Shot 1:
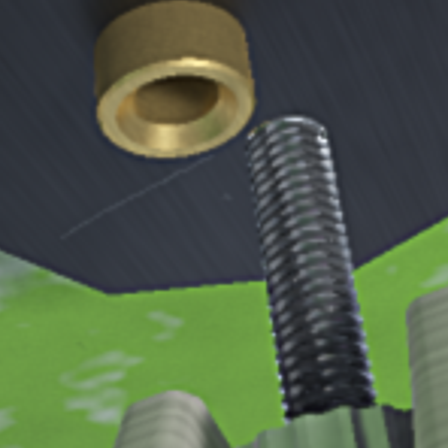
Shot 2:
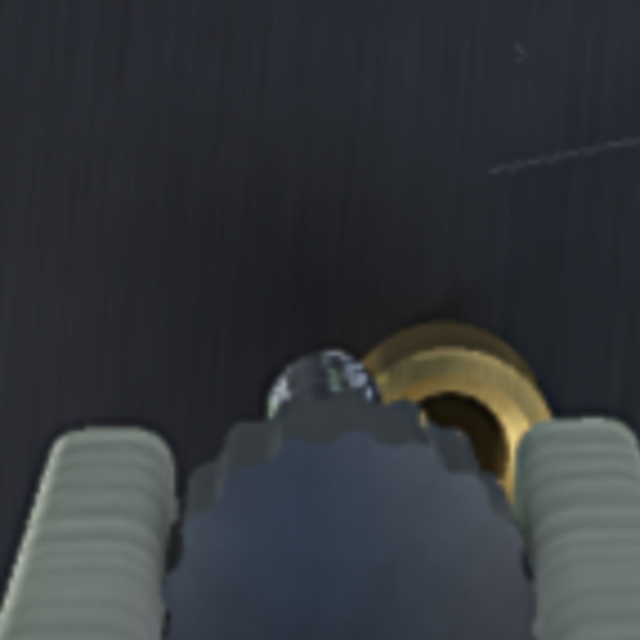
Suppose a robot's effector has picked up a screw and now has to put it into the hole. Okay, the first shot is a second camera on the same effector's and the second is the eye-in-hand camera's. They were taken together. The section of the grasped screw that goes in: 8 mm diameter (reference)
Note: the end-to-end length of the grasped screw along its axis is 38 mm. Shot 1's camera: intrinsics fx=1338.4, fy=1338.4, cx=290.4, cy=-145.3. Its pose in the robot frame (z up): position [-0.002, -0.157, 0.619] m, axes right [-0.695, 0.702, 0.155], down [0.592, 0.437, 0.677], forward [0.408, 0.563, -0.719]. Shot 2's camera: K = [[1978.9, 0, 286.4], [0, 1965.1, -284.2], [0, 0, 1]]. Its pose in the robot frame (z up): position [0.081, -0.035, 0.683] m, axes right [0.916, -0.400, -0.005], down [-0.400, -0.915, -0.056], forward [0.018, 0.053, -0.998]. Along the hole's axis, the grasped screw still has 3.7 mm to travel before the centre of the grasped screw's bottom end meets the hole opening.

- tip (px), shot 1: (285, 138)
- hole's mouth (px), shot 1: (177, 113)
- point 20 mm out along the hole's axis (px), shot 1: (199, 303)
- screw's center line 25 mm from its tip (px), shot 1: (328, 391)
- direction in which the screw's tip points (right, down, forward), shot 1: [-0.14, -0.69, 0.71]
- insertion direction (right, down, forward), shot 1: [-0.15, -0.68, 0.72]
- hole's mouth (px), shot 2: (451, 459)
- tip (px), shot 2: (326, 407)
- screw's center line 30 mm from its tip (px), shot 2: (344, 565)
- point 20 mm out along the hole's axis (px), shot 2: (477, 564)
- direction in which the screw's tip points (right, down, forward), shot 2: [-0.01, 0.06, 1.00]
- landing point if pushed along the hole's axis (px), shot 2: (325, 391)
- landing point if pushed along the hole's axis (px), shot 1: (279, 106)
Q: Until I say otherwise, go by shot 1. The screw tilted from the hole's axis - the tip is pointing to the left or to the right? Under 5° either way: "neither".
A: neither
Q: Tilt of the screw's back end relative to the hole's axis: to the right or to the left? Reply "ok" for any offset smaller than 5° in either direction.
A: ok
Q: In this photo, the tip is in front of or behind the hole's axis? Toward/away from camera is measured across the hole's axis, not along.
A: behind
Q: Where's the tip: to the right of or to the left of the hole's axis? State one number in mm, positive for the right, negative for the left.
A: 9.9
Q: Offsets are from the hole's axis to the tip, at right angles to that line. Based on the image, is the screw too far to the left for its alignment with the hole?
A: No
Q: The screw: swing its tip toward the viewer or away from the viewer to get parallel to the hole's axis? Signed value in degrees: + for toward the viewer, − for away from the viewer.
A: -1
